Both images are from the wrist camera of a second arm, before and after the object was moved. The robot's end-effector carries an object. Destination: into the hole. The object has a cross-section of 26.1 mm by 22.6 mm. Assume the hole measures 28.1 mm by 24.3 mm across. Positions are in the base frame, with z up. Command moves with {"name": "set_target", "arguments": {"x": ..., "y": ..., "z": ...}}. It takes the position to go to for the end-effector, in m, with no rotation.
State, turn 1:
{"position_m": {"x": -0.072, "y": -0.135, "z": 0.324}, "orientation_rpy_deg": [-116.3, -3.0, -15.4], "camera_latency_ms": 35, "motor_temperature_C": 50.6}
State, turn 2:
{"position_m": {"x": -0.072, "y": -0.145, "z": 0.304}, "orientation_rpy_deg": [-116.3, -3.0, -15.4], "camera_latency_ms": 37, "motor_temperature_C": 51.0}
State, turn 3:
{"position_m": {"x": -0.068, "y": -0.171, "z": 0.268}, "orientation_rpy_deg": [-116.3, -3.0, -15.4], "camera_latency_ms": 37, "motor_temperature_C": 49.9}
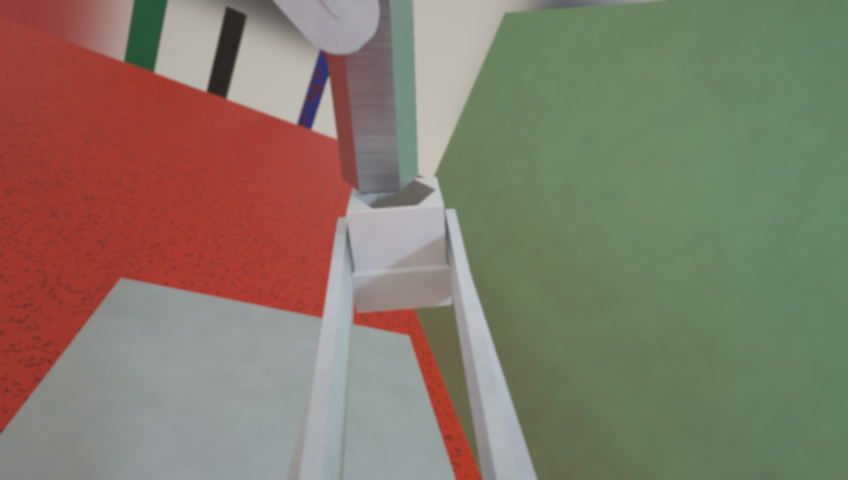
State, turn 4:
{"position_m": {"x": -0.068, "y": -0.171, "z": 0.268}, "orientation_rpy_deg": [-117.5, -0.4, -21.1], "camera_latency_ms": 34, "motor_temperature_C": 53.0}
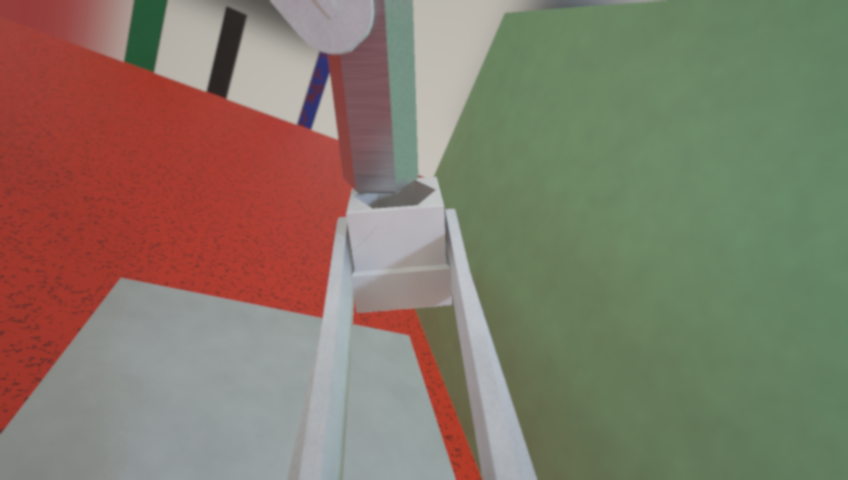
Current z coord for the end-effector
0.268 m
